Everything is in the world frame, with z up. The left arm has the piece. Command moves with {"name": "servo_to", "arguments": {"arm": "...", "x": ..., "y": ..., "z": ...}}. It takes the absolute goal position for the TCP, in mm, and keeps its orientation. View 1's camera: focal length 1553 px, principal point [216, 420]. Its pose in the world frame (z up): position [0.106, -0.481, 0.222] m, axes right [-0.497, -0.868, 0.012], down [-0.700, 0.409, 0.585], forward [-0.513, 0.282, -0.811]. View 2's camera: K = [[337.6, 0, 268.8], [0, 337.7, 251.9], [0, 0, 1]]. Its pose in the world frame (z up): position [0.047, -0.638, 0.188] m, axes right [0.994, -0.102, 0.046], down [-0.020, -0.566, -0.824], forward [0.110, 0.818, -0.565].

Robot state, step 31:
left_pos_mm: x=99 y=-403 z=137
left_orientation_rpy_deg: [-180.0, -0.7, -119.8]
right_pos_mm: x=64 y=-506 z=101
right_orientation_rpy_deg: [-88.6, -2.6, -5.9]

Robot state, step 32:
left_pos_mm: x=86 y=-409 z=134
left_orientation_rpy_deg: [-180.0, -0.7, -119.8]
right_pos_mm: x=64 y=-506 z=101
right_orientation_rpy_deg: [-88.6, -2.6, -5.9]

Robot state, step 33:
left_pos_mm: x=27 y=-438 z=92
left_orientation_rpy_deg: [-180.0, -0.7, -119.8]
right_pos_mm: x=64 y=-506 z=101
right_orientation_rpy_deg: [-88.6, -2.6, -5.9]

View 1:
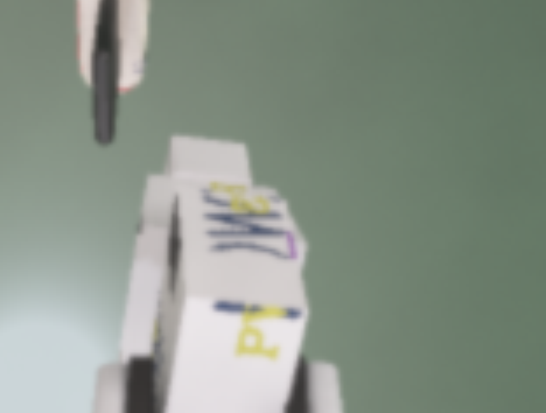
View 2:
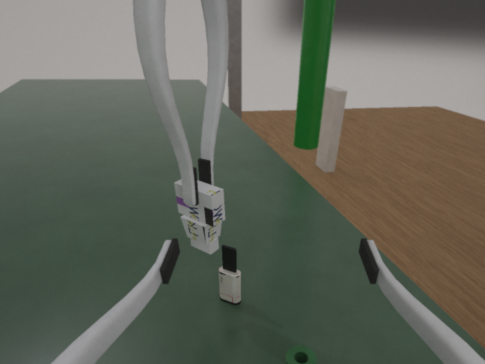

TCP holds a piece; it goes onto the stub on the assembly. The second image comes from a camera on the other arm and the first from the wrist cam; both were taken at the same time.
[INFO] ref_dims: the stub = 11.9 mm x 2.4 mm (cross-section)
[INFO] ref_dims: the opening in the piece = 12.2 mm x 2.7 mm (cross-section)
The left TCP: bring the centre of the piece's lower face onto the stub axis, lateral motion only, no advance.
{"name": "servo_to", "arguments": {"arm": "left", "x": 44, "y": -435, "z": 92}}
